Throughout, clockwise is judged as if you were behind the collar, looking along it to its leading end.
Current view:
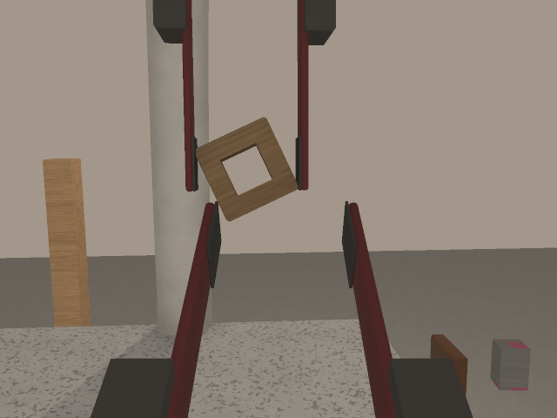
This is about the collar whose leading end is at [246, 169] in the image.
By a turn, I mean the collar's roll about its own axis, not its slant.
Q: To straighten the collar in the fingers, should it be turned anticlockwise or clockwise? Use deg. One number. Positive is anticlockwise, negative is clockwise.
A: 25
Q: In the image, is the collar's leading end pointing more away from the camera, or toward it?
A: Toward
